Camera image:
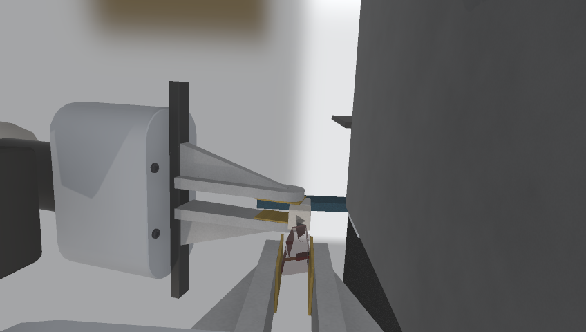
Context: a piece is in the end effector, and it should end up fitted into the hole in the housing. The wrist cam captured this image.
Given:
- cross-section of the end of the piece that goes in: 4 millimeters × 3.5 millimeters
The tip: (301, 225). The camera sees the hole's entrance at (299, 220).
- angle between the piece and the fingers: 4°
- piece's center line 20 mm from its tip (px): (298, 241)
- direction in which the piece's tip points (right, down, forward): [0.07, -0.12, 0.99]
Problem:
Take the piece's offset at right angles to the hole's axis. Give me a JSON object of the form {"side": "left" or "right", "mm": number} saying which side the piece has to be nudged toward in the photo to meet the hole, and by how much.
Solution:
{"side": "left", "mm": 0.9}
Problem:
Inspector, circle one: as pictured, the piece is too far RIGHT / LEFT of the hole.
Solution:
Right
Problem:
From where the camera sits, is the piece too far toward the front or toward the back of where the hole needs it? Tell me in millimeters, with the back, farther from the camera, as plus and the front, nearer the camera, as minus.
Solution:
+0.8 mm
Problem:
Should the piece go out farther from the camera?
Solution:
No
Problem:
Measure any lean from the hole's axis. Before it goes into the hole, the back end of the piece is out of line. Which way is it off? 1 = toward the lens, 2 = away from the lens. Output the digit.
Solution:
1
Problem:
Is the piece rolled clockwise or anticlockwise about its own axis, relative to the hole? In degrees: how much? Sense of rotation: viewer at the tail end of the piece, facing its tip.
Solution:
Unclear from this view: somewhere between 7° clockwise and 21° anticlockwise. I'd look again from closer, or from another side.
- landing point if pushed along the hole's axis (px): (301, 222)
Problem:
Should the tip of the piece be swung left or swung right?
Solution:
It should be swung left.
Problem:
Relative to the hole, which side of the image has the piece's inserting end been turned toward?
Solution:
Right
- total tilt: 4°
